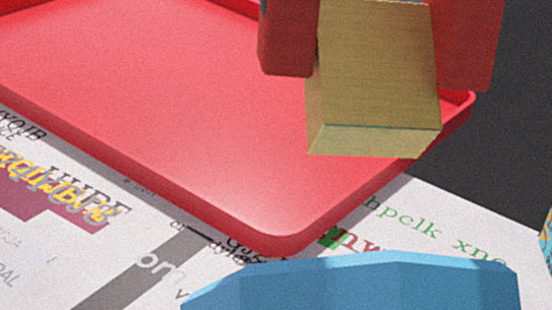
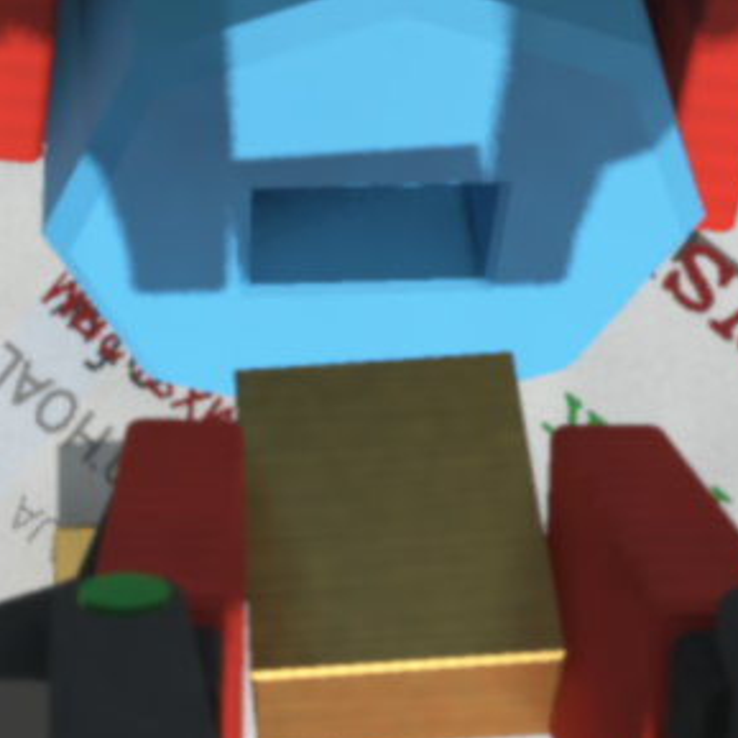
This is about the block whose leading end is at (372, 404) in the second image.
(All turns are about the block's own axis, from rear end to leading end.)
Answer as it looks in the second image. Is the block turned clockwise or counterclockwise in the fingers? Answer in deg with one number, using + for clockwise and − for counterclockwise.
-4
